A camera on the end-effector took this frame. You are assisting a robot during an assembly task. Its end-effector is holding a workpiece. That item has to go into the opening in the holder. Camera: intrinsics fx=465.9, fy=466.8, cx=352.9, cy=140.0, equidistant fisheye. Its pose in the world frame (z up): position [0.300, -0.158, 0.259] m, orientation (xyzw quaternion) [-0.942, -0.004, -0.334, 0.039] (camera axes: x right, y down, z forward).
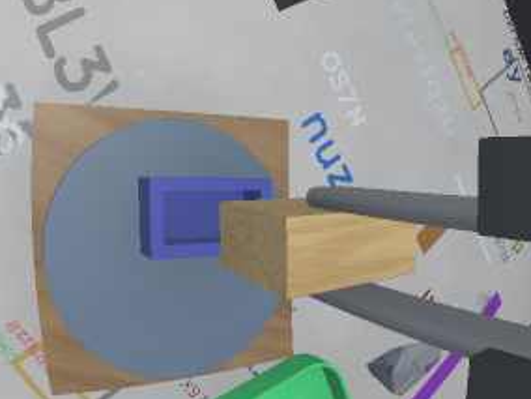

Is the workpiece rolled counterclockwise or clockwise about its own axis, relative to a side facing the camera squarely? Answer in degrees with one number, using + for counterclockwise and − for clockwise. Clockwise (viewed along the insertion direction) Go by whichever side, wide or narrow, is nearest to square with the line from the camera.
17.4
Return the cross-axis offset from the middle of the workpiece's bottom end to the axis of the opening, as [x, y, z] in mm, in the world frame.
[-1.1, 0.0, 0.0]
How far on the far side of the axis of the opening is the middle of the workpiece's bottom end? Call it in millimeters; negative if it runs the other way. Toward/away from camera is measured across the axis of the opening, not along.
1.0
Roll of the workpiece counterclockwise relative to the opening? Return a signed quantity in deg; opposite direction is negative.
0.9
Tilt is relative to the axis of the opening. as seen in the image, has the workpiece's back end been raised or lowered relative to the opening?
it's been lowered.
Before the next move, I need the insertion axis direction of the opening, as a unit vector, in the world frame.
[0.00, 0.00, -1.00]
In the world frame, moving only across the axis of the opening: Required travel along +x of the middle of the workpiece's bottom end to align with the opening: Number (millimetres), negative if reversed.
-1.1
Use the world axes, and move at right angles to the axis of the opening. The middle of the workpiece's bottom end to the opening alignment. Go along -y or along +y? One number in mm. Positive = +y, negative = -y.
0.0
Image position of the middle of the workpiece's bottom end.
[280, 228]
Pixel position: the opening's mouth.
[214, 216]
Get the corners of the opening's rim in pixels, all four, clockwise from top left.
[162, 191], [261, 190], [261, 239], [164, 245]
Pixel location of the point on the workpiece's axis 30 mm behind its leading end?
[338, 243]
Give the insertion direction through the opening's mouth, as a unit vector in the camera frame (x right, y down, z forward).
[-0.63, 0.07, 0.77]
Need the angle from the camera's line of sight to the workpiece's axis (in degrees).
31.3°
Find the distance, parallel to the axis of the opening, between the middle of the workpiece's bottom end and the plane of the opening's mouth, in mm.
52.8 mm
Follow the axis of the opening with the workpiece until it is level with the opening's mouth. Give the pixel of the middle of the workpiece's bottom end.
[216, 216]
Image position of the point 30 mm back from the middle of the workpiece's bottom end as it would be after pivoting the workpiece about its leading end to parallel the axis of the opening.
[338, 238]
